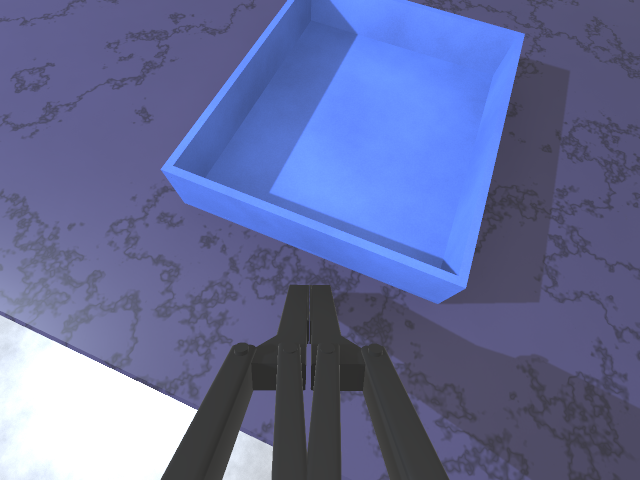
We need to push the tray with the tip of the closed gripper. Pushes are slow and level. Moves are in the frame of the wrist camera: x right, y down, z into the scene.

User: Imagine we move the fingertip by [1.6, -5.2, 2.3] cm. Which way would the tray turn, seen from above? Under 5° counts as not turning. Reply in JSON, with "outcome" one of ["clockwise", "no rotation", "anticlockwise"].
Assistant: {"outcome": "no rotation"}

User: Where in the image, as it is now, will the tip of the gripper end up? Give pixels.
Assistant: [341, 190]

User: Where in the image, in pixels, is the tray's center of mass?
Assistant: [361, 122]

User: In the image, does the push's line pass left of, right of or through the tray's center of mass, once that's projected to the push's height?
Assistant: Through it
